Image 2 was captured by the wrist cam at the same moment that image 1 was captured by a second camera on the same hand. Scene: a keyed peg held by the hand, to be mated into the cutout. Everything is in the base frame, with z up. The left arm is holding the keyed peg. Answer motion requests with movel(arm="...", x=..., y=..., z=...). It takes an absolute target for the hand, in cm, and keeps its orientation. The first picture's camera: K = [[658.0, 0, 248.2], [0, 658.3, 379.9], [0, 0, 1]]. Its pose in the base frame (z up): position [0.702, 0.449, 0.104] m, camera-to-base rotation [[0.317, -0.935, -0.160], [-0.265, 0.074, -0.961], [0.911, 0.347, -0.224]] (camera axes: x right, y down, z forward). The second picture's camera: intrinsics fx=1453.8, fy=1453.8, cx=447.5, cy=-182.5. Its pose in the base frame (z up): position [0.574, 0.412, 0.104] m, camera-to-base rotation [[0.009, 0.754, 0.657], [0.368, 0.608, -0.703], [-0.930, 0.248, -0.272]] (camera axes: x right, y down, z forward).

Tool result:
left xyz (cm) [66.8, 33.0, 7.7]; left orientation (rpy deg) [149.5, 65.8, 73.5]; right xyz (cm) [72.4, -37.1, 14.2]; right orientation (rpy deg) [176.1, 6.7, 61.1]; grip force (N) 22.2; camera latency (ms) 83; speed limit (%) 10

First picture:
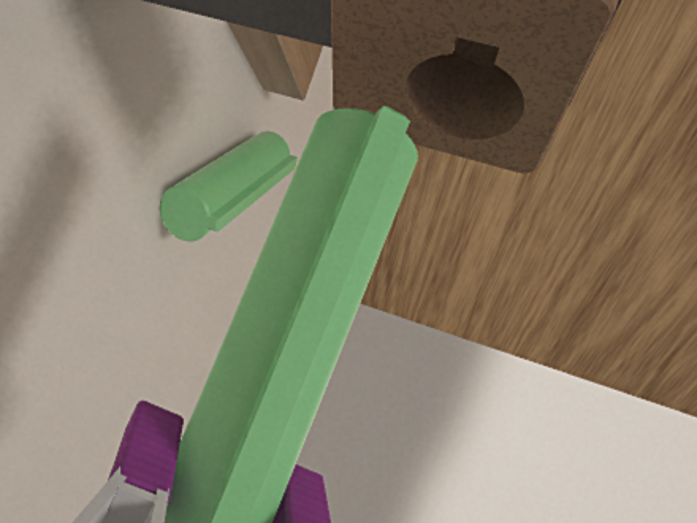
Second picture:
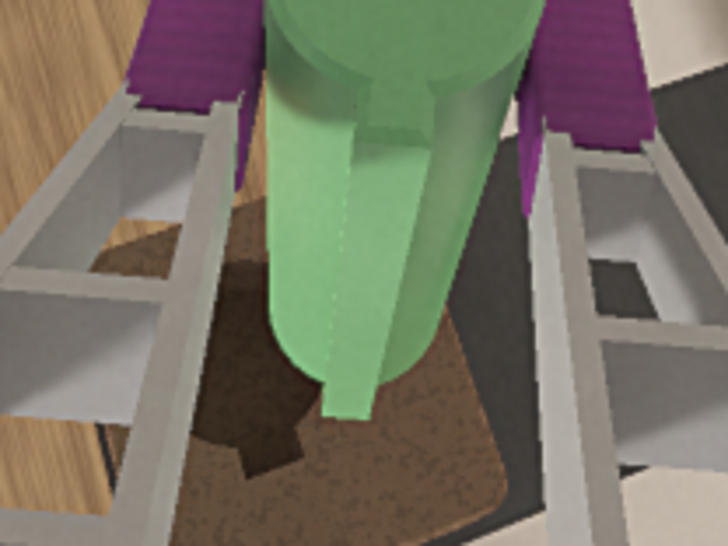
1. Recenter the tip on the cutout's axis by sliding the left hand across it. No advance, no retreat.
movel(arm="left", x=66.8, y=32.9, z=9.1)
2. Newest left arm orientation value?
[149.5, 65.8, 73.5]
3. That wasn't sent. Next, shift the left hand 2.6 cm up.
movel(arm="left", x=66.8, y=33.0, z=10.3)
